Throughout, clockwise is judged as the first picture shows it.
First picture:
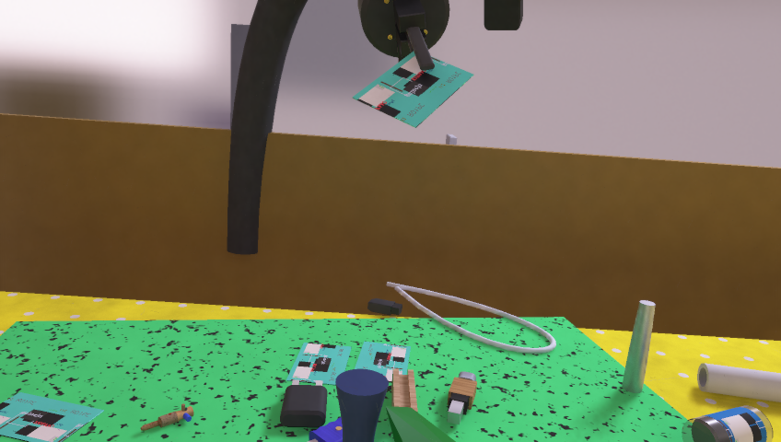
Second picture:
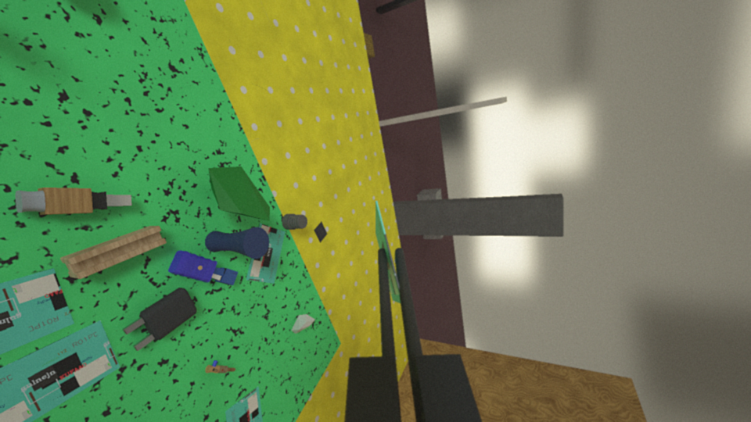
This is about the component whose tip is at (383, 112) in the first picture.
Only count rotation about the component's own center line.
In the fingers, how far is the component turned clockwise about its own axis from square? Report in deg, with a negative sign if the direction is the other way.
+12

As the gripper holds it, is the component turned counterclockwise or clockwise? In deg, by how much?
12° clockwise
